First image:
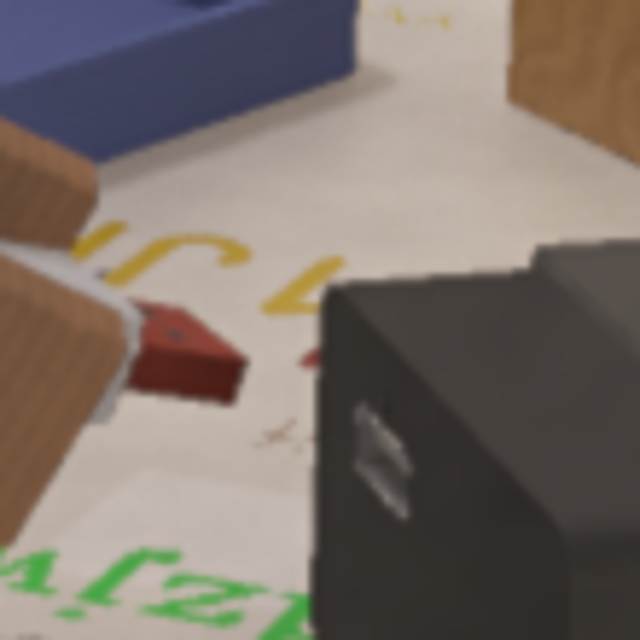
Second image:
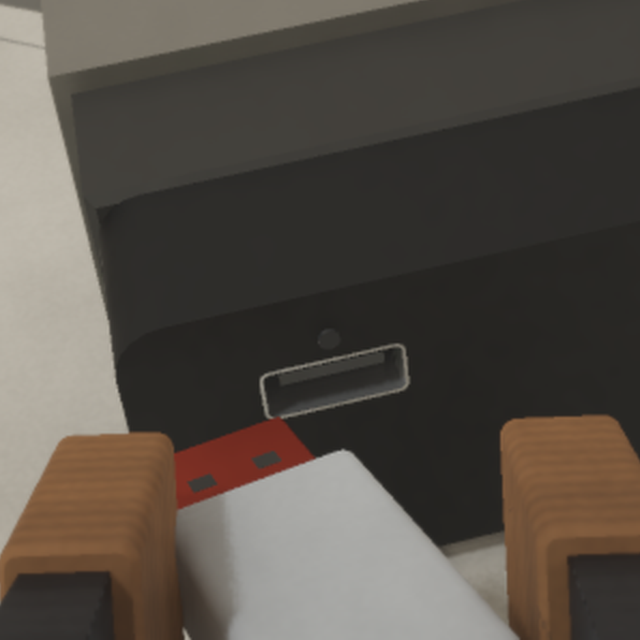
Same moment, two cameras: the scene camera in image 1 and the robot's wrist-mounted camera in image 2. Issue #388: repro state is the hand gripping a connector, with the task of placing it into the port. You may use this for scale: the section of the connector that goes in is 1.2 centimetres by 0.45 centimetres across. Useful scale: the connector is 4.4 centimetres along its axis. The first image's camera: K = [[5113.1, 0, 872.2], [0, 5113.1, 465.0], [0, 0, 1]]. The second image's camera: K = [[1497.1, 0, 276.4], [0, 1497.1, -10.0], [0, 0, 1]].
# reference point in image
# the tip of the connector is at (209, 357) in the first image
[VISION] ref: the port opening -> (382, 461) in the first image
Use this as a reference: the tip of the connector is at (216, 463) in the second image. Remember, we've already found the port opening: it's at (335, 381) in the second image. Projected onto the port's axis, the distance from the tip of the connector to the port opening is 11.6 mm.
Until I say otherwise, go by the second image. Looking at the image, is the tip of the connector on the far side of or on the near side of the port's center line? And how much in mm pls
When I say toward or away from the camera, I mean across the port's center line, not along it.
6.5 mm to the near side
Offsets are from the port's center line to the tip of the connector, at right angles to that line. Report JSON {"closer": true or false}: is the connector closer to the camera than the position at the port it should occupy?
{"closer": true}
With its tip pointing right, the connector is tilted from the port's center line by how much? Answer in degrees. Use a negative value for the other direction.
-14
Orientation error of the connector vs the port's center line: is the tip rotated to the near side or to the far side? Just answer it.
Far side
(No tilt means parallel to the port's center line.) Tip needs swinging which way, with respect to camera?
Toward the camera.
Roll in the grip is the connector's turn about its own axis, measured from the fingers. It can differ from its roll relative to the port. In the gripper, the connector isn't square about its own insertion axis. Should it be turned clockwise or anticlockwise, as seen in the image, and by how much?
clockwise, 7°
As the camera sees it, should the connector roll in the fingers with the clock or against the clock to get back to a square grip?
with the clock
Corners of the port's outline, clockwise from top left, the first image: (360, 405), (408, 459), (405, 518), (358, 463)
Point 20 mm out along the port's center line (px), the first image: (148, 480)
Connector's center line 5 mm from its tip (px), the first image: (159, 349)
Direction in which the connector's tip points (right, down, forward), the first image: [0.74, 0.11, 0.66]
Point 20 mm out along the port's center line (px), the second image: (389, 563)
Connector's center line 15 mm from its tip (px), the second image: (283, 559)
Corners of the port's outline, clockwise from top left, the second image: (261, 376), (401, 344), (406, 386), (269, 418)
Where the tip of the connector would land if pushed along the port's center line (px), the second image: (196, 362)
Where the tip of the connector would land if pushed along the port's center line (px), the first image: (342, 347)
